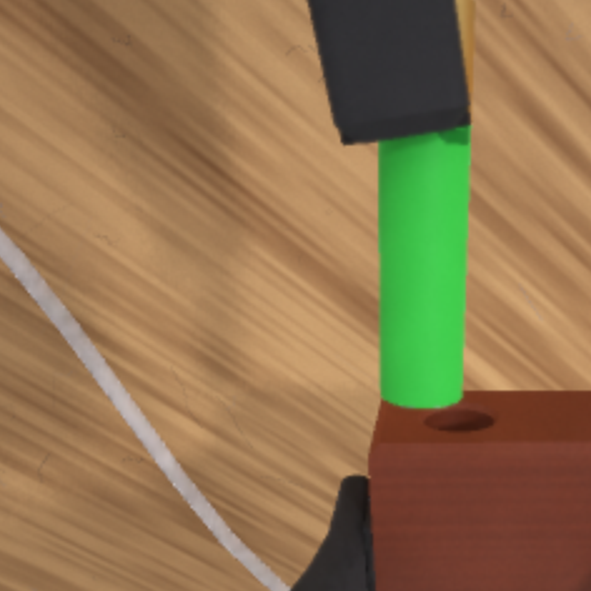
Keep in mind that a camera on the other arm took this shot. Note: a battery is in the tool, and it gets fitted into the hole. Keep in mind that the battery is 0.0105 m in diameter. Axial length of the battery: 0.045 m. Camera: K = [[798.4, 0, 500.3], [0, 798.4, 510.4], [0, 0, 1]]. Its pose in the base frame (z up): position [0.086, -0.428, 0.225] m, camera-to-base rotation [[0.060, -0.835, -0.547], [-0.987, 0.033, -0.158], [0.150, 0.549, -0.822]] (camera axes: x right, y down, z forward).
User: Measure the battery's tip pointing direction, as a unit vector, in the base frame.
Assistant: [-0.99, 0.02, 0.15]
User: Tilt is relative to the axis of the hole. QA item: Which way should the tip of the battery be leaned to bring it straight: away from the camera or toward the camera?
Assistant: The tip should be leaned 3.3° away from the camera.
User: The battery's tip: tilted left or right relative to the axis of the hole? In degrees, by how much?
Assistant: left, 2.3 degrees
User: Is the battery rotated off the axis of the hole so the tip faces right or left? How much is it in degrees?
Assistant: left, 2.3 degrees
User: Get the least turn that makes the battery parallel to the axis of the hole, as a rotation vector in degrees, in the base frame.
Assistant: [0, -3, 3]
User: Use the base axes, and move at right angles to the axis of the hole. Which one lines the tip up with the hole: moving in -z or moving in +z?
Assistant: -z
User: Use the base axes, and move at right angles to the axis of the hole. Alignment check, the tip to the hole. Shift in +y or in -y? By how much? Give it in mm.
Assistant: -y, 6.7 mm
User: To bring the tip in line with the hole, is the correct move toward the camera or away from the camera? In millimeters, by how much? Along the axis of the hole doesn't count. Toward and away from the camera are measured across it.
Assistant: away, 17.5 mm
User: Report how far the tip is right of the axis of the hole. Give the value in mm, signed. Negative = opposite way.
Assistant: -5.2
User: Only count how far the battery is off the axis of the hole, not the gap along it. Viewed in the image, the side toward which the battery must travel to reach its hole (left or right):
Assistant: Right
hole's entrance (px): (459, 416)
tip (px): (421, 397)
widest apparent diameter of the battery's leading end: 79 px
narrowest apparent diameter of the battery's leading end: 22 px
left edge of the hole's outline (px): (423, 416)
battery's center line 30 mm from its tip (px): (424, 140)
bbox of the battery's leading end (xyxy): [381, 387, 460, 409]
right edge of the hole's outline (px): (494, 416)
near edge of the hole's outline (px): (460, 429)
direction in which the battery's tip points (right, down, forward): [-0.05, 0.91, 0.41]
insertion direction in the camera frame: [-0.02, 0.89, 0.46]
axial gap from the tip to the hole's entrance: 9.3 mm
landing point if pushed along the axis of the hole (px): (423, 463)
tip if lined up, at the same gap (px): (458, 357)
